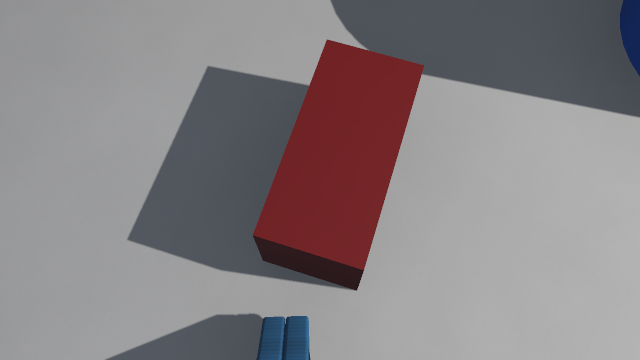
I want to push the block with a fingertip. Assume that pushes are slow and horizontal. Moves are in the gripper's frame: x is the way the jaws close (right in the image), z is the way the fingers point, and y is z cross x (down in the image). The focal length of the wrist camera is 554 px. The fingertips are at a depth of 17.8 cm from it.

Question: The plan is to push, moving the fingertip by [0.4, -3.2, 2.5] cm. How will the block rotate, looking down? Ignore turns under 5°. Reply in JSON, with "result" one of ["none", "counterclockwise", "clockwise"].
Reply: {"result": "clockwise"}

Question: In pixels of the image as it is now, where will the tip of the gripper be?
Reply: [296, 218]

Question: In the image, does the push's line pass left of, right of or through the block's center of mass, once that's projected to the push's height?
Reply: Left of it
